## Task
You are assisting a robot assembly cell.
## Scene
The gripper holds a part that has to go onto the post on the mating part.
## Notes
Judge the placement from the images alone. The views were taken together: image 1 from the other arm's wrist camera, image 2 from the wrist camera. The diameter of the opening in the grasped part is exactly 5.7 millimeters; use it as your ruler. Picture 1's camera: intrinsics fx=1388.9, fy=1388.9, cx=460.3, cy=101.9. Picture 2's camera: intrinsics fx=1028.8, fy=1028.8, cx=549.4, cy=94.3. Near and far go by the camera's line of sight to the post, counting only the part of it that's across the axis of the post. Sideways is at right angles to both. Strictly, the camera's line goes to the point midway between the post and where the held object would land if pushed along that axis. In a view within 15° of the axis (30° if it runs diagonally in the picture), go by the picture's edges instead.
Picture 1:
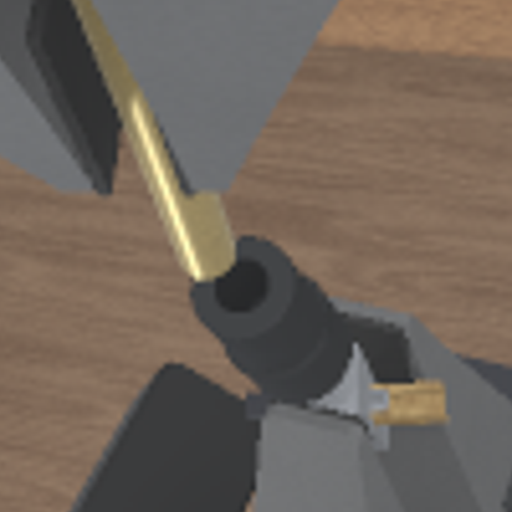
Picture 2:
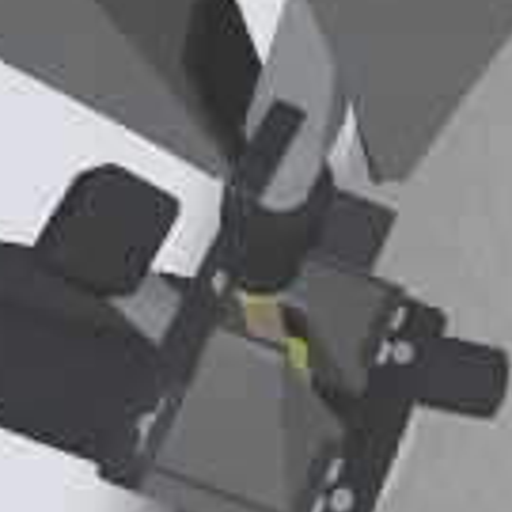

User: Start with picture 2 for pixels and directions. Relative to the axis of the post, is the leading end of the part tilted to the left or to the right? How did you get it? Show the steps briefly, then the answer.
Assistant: Leading end at (262, 257)
50 mm back along its center line: (310, 62)
If it were straight, that would be at (228, 109)
The difference has a component of 75.0 px to the right
At about 11.49 px/mm, that's 75.0 / 11.49 = 6.5 mm
Its tail end leans asin(6.5 / 50) = 7° that way, so its leading end points to the left
=> Left

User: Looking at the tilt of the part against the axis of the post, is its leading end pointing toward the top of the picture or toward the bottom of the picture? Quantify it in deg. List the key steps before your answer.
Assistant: Leading end at (262, 257)
50 mm back along its center line: (310, 62)
If it were straight, that would be at (228, 109)
The difference has a component of 56.5 px toward the top of the picture
At about 10.19 px/mm, that's 56.5 / 10.19 = 5.5 mm
Its tail end leans asin(5.5 / 50) = 6° that way, so its leading end points toward the bottom of the picture
=> 6° down

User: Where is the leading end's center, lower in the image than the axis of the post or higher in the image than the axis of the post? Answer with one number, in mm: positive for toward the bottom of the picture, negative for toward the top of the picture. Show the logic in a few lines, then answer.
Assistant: Leading end at (262, 257), post at (254, 284)
Gap along the axis ≈ 9.5 mm
Pushed straight on, it lands at (266, 275)
Its miss has a component of 9.8 px toward the top of the picture
Scale that way ≈ 7.13 px/mm
Offset = 9.8 / 7.13 = 1.4 mm
=> -1.4
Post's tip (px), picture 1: (207, 253)
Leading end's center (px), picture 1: (241, 285)
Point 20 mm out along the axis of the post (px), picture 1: (237, 334)
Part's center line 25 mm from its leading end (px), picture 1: (304, 355)
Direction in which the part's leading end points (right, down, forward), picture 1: [-0.15, -0.44, -0.89]
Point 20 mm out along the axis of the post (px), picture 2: (243, 245)
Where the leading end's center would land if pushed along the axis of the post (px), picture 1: (227, 244)
